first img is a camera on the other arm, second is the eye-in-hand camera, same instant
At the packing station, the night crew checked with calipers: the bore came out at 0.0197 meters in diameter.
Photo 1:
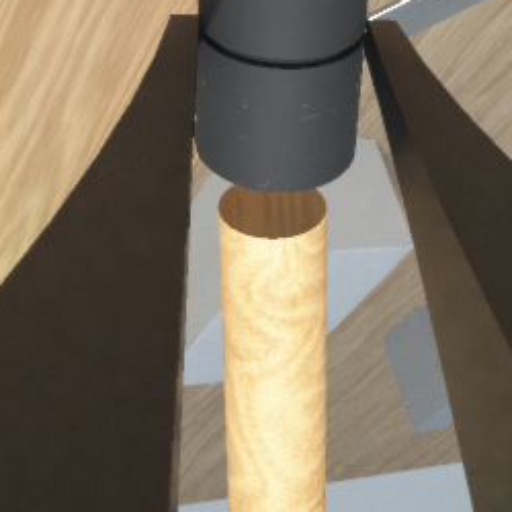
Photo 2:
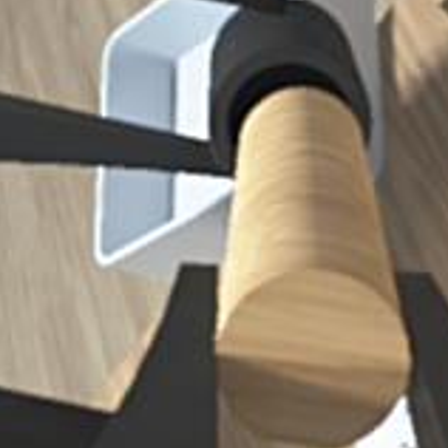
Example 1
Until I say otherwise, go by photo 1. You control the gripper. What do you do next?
Tilt the held round peg's rear end 3.4° left and 2.6° farther from the camera, pivoting on its tip. Shift the held round peg 1 mm closer to the camera. Then slide it straight in.
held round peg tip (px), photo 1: x=272, y=206
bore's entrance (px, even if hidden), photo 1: x=274, y=145
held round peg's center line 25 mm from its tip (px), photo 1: x=274, y=328
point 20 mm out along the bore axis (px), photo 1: x=269, y=245
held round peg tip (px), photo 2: x=301, y=148
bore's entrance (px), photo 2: x=289, y=123
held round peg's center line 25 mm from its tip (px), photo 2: x=303, y=193
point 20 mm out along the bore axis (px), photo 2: x=295, y=163
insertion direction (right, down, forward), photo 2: [0.02, -0.24, 0.97]
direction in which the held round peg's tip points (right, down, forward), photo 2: [0.06, -0.18, 0.98]
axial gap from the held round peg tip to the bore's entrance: 13 mm
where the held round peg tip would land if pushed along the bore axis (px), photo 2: x=297, y=123
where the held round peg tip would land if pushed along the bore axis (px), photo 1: x=275, y=140
